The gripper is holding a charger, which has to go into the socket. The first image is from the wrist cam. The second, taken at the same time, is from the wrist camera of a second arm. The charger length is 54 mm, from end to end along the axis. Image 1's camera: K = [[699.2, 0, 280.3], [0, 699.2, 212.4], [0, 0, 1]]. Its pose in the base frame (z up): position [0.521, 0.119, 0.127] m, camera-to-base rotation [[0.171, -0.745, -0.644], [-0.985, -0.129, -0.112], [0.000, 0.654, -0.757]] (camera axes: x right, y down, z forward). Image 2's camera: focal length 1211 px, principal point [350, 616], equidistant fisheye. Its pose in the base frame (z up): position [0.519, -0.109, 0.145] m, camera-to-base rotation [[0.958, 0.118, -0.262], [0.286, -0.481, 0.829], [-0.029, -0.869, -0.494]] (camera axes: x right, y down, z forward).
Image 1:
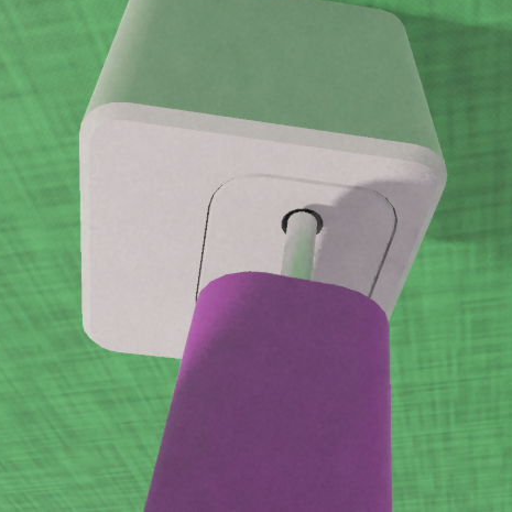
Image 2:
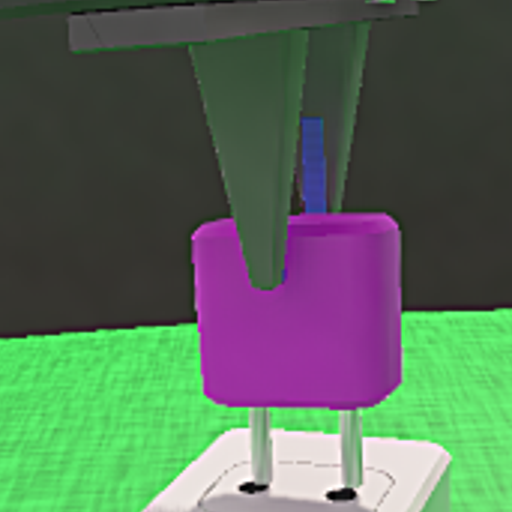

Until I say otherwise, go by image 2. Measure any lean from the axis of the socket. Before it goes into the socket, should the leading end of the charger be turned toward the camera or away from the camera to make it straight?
away
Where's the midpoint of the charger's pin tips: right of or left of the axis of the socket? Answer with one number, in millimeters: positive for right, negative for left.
2.3
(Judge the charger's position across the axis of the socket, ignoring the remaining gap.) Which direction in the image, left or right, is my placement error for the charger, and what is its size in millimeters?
Right, 2.3 mm
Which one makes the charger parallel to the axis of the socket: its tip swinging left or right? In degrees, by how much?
0°
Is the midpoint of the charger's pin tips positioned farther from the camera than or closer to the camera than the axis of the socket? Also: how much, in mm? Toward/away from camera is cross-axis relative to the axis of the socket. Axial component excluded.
0.7 mm closer
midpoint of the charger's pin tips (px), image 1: [292, 263]
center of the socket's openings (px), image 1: [291, 266]
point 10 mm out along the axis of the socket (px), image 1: [291, 313]
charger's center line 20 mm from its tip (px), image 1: [279, 366]
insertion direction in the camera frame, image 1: [0.00, -0.65, 0.76]
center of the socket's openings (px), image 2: [296, 490]
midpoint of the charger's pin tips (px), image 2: [307, 484]
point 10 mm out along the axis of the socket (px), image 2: [294, 445]
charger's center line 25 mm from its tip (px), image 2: [301, 364]
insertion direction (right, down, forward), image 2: [0.03, 0.87, 0.49]
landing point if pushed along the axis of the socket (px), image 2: [308, 491]
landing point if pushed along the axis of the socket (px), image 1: [292, 256]
